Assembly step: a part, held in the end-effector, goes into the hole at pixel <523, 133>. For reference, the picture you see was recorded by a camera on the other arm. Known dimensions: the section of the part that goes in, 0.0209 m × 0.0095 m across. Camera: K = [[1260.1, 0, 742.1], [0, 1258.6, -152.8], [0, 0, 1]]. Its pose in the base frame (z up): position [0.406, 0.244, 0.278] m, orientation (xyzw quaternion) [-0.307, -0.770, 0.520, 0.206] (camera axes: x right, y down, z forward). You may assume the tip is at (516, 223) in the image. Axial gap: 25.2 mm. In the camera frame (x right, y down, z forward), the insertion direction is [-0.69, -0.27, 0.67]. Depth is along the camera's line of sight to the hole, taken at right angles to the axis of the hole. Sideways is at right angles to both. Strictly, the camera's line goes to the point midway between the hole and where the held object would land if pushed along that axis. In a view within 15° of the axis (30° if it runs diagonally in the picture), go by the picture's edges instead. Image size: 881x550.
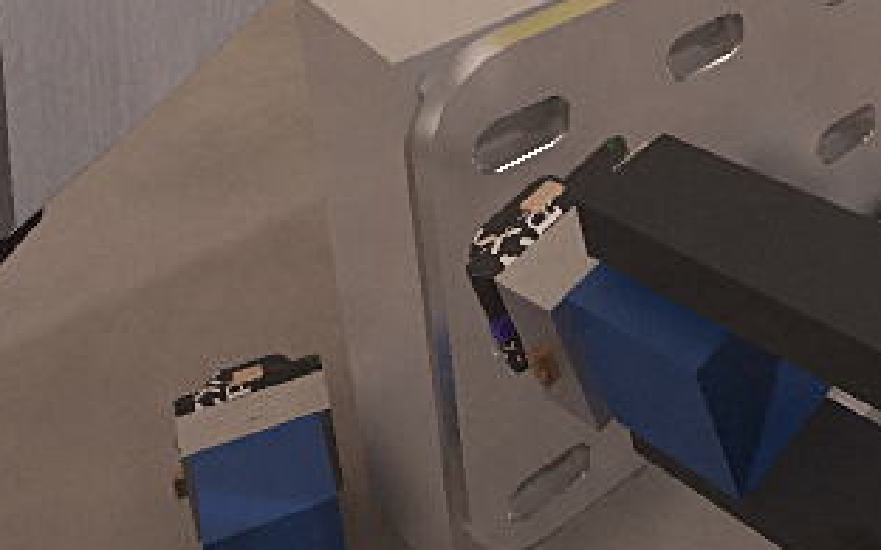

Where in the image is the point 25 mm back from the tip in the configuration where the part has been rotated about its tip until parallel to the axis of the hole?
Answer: (608, 299)
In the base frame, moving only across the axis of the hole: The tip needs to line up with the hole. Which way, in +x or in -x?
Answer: -x
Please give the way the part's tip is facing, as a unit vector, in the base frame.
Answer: [0.09, -0.99, -0.11]
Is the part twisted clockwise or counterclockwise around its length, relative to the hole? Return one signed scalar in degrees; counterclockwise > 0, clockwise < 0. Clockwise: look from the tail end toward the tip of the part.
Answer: 13
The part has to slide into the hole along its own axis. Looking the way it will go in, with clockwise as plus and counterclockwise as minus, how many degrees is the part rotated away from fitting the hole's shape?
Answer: -13°
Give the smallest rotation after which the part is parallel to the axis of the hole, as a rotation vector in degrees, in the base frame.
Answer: [-6, 0, -5]
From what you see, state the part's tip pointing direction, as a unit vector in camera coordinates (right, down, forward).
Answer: [-0.74, -0.14, 0.65]
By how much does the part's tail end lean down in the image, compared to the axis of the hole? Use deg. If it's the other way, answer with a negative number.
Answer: -8
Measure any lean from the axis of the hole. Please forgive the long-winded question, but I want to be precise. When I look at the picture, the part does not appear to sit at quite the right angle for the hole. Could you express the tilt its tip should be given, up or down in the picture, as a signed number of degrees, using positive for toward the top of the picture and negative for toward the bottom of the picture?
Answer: +8°
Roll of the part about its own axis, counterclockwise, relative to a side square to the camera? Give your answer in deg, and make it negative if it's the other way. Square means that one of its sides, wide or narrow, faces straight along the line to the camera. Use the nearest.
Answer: -28
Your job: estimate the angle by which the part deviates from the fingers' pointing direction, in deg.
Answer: 0
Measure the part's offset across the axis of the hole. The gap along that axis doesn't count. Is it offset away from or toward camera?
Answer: Toward
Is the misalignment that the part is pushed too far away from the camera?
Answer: No
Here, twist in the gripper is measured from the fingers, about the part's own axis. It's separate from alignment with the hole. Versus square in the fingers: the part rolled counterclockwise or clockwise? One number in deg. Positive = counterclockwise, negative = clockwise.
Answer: 7
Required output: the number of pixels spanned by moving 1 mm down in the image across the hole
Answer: 5.4
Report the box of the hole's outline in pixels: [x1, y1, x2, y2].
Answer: [474, 96, 570, 172]
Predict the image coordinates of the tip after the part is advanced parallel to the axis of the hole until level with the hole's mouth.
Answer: (437, 157)
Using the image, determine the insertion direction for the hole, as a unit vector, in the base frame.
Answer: [0.00, -1.00, 0.00]
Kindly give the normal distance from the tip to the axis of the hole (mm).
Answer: 18.8
